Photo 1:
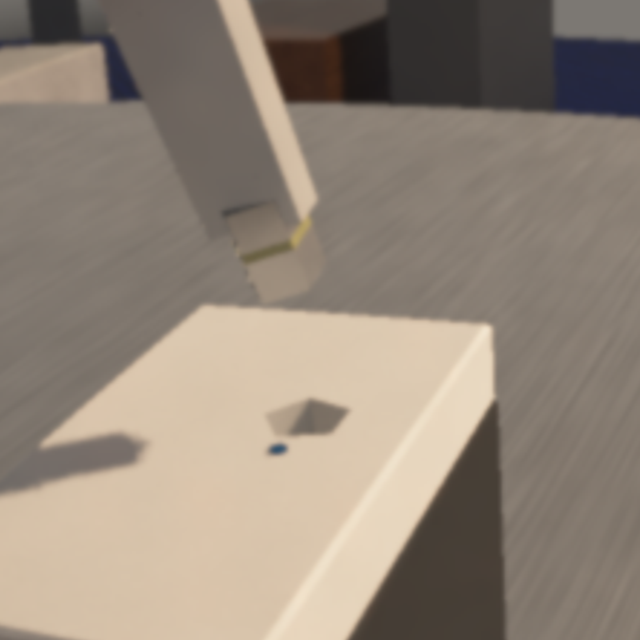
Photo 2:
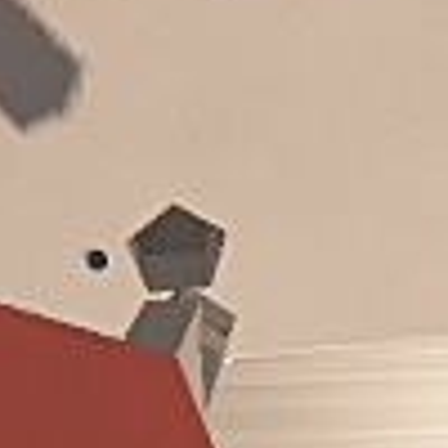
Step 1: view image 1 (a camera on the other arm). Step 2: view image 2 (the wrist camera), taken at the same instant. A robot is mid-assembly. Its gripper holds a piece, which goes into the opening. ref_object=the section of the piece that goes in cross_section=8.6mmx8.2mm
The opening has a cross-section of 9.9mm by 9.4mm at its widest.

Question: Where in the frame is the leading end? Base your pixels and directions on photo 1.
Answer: [288, 281]

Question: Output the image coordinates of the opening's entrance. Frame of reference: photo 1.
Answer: [306, 418]

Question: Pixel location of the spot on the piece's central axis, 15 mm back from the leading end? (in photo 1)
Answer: [237, 157]

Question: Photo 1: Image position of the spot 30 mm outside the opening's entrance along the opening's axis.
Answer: [280, 154]

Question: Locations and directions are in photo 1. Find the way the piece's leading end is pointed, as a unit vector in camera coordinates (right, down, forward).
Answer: [0.26, 0.76, 0.59]

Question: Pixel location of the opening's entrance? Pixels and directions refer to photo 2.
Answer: [177, 251]

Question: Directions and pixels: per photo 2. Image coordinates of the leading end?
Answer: [190, 330]

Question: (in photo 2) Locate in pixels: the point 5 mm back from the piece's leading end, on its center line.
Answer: [182, 348]

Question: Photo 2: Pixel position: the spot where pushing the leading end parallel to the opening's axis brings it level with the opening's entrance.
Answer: [177, 247]

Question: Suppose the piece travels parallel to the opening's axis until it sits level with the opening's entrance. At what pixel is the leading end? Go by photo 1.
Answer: [302, 417]

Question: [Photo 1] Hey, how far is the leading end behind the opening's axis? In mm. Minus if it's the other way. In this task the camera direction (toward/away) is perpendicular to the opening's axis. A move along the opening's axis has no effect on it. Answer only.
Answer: 0.3

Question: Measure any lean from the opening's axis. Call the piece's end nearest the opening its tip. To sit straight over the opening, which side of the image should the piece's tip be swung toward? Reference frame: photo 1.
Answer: Left

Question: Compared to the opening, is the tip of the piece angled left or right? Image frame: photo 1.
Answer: Right.

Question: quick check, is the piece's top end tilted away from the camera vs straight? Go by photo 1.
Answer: no

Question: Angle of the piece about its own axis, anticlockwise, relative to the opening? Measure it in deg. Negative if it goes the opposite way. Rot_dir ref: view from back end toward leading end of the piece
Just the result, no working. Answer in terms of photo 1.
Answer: 1

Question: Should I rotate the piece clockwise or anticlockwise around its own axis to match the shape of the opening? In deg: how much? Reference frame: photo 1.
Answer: 1° clockwise

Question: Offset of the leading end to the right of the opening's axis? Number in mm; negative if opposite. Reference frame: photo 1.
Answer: -0.4

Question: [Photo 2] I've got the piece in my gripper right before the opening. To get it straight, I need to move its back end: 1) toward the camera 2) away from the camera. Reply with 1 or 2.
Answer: 2

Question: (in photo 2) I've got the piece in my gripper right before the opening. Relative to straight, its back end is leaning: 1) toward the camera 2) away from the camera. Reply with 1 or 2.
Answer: 1

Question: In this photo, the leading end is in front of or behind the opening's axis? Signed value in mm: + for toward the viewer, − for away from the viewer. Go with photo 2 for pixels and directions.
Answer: 0.5
